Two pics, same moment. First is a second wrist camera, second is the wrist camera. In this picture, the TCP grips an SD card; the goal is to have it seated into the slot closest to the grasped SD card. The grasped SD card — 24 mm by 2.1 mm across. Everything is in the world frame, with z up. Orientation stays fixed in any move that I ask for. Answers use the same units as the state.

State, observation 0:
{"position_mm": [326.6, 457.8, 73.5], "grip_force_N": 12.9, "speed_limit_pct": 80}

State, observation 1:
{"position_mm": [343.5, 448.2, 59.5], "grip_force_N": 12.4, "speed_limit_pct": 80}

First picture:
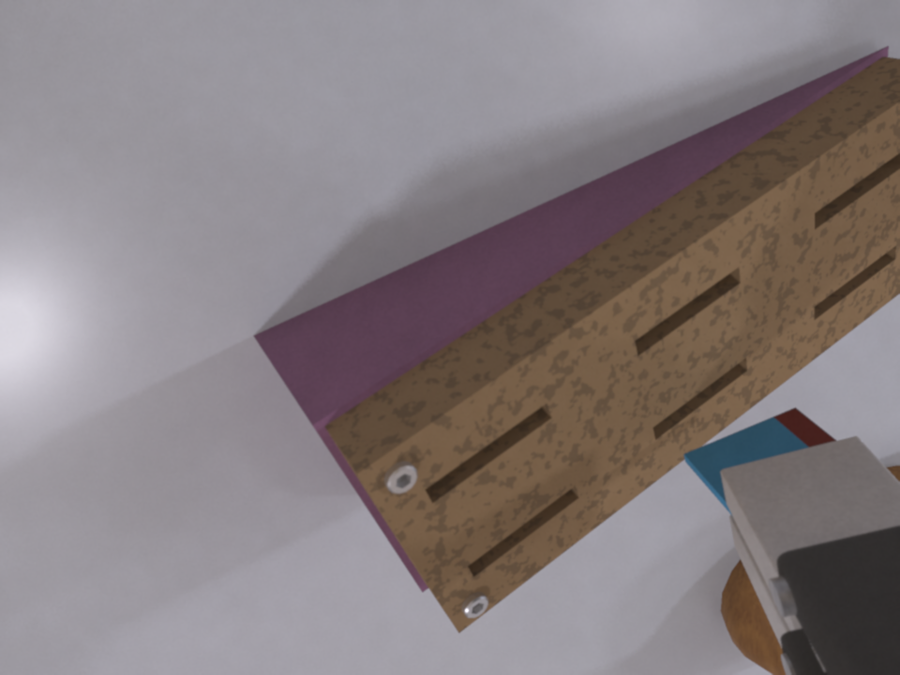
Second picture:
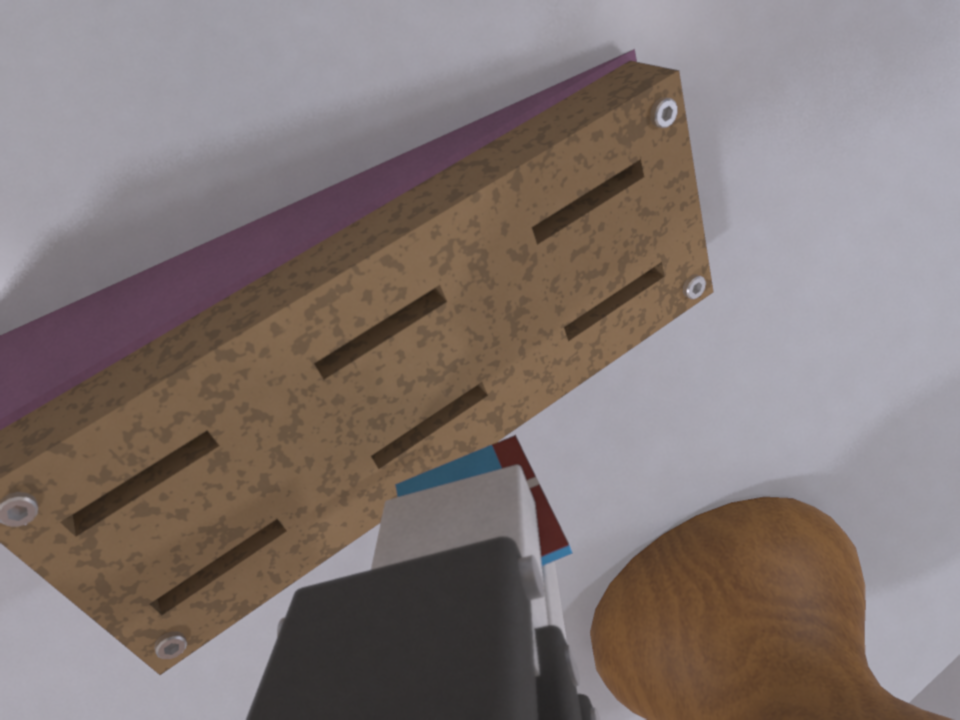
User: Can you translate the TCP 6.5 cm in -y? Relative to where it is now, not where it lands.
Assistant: [0.0, -65.0, 0.0]
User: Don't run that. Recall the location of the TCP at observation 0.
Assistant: [326.6, 457.8, 73.5]
